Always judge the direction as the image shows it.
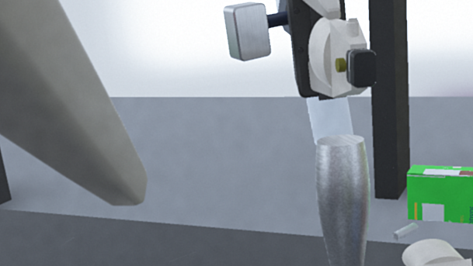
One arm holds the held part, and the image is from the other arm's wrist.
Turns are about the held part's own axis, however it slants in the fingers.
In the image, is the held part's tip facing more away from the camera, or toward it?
Toward
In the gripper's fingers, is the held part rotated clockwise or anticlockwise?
Clockwise
